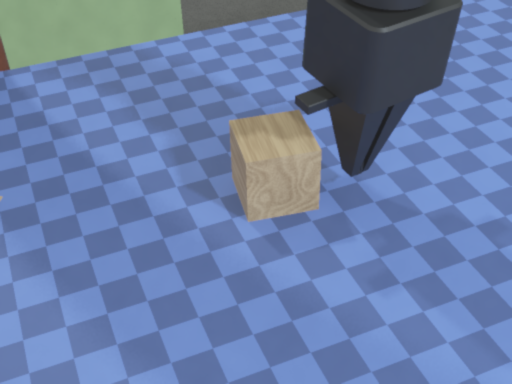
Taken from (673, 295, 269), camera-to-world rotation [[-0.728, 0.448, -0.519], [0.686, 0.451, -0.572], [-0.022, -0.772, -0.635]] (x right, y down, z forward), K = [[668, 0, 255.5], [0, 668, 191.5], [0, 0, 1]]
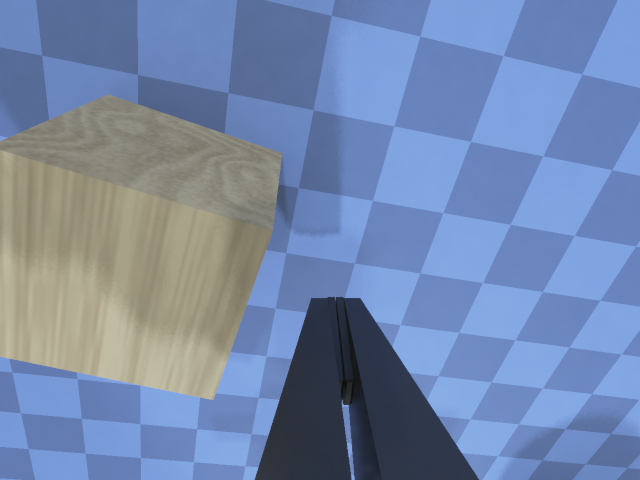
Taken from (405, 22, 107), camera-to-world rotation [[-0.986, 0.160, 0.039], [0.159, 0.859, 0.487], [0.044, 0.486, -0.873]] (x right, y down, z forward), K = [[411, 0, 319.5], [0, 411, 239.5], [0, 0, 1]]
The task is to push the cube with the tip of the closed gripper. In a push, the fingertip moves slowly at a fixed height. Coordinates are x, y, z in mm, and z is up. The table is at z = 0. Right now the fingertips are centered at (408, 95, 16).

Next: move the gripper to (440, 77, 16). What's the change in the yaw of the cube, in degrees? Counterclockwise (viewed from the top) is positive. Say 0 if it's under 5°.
-17
